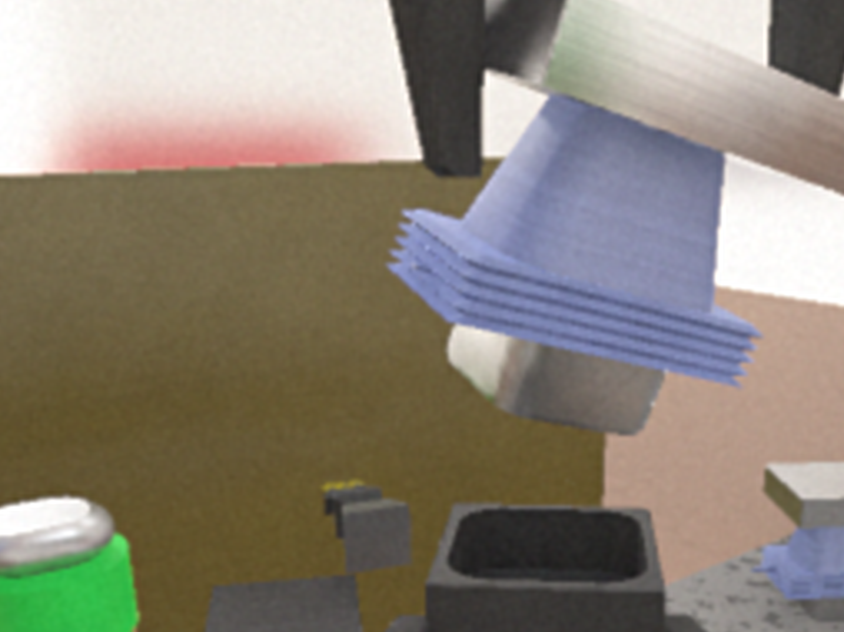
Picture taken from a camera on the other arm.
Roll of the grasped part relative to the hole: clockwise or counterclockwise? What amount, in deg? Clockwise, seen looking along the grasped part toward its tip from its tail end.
Counterclockwise, 29°

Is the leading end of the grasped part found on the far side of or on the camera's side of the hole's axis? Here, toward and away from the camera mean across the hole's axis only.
Far side

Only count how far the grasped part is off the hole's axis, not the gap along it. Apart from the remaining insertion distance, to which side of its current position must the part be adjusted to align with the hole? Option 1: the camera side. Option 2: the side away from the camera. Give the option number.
1

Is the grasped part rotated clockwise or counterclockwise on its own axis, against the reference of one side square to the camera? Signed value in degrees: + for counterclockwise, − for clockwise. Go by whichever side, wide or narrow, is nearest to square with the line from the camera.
31

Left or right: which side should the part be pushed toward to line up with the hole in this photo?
right

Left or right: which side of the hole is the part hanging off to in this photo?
left

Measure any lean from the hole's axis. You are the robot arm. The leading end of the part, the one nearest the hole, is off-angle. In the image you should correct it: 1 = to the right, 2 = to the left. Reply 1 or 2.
1

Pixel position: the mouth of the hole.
(548, 541)

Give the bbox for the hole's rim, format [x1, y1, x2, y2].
[440, 507, 651, 584]

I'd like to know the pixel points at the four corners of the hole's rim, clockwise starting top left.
(463, 507), (639, 511), (651, 584), (440, 578)

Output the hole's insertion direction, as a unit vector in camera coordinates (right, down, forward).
[0.01, 0.95, 0.31]

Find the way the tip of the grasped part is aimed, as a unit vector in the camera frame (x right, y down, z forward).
[-0.31, 0.89, 0.34]

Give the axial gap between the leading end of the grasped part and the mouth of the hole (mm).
26.6 mm

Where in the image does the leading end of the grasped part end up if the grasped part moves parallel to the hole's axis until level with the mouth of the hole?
(539, 534)
